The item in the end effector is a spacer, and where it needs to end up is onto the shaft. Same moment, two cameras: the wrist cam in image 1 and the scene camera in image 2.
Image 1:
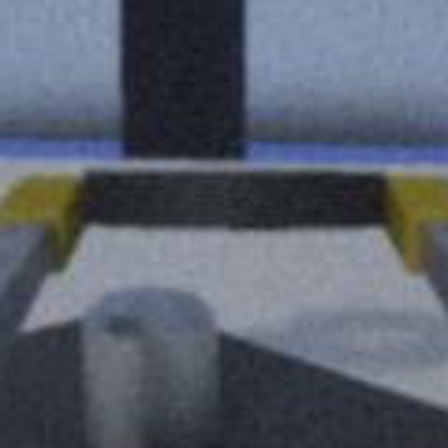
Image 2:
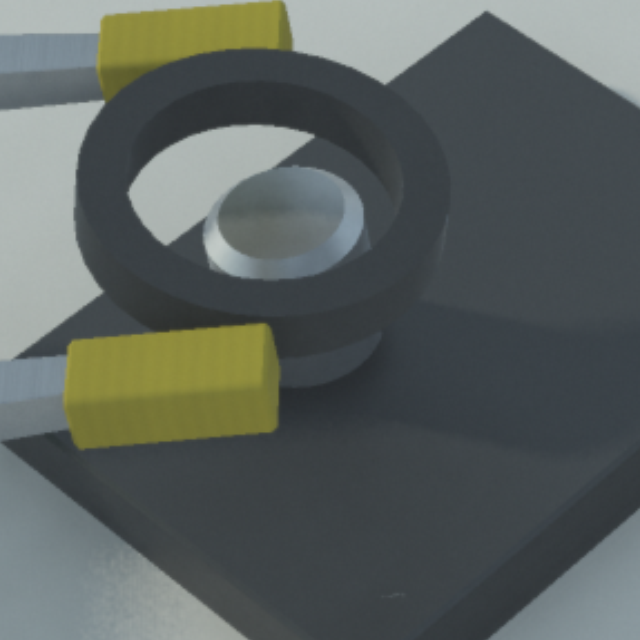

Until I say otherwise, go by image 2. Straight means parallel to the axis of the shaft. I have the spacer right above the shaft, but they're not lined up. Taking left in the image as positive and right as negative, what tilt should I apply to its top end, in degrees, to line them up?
12.3°
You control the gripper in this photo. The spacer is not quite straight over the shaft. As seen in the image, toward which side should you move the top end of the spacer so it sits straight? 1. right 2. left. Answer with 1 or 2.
2
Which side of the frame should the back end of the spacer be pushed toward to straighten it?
Left
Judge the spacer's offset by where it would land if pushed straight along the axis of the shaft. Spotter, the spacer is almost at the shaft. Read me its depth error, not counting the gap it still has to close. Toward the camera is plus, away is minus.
+12 mm
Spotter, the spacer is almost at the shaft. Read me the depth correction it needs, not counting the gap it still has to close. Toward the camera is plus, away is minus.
-12 mm
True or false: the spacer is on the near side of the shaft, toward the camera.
True
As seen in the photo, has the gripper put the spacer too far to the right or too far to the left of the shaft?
It has put it too far to the left.
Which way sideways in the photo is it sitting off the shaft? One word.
left
